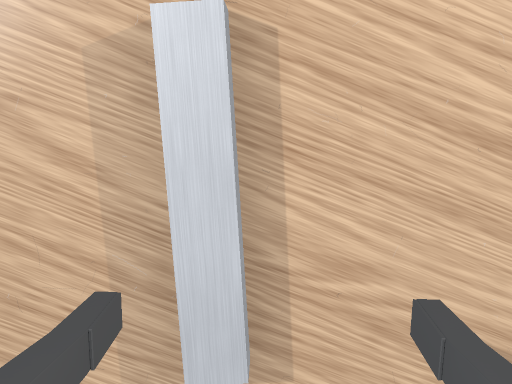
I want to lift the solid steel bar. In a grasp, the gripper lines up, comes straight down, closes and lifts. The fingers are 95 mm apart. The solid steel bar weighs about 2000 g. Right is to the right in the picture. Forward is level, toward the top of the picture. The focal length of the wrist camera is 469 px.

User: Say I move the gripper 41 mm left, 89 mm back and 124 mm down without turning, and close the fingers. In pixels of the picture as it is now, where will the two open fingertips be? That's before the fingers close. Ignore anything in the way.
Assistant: (124, 356) and (276, 360)

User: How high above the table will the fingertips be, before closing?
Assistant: 21 mm

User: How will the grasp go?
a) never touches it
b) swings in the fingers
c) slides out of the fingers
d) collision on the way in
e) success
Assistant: b

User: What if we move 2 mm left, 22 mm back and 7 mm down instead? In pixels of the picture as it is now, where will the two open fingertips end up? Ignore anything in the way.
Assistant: (125, 358) and (395, 365)

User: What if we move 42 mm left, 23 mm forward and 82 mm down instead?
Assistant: (87, 194) and (278, 197)
